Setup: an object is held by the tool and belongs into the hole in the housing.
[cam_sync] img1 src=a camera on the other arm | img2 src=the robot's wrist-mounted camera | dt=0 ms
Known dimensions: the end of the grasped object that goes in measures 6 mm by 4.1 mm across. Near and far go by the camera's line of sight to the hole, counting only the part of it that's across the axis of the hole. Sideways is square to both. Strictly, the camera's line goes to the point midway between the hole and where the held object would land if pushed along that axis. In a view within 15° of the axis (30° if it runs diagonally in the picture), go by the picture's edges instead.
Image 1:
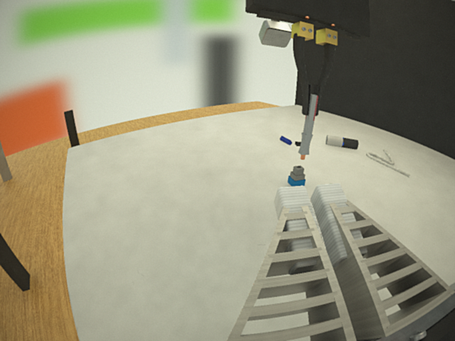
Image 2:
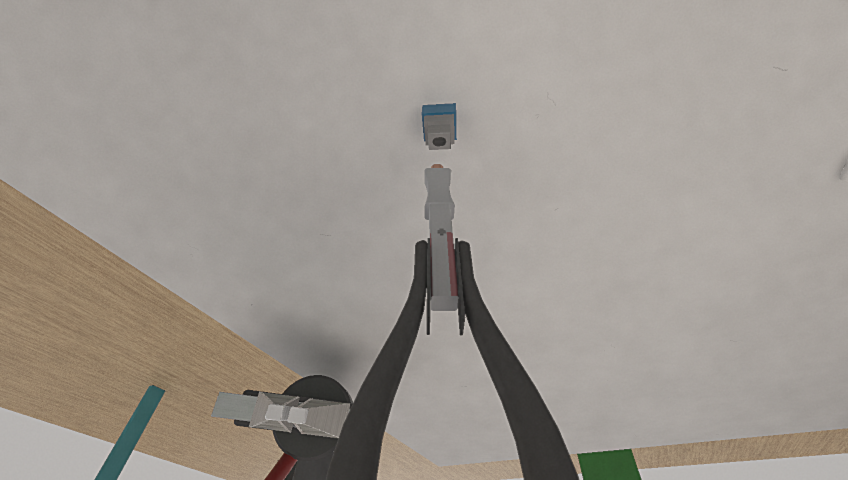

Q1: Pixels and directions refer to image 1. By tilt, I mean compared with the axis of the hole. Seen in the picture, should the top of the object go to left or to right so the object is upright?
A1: left
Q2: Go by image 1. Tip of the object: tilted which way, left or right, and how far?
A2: 2° to the left
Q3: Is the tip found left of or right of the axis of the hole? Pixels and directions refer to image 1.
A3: Right
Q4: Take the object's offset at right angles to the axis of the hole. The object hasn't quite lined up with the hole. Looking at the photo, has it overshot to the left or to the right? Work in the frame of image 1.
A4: It has overshot to the right.
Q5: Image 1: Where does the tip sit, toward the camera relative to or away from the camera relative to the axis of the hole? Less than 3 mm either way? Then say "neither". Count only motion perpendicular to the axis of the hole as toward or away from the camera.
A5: Toward
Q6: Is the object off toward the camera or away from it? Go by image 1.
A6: toward
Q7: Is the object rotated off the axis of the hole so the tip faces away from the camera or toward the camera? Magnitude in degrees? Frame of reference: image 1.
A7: Toward, 1°
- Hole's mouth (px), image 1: (299, 167)
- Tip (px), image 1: (302, 159)
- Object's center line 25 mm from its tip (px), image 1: (306, 139)
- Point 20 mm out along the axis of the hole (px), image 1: (301, 152)
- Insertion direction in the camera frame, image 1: [-0.01, 0.89, 0.46]
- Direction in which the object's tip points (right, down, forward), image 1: [-0.05, 0.89, 0.46]
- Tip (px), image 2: (437, 167)
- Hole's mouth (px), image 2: (439, 141)
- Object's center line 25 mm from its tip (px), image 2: (438, 200)
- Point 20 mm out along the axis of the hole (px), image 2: (439, 164)
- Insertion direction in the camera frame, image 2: [0.04, -0.70, 0.72]
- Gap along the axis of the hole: 14.0 mm
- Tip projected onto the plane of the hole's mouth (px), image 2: (437, 152)
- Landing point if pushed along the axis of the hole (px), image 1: (300, 169)
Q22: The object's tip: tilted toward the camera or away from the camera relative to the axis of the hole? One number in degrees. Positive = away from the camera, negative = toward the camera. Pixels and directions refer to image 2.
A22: 0
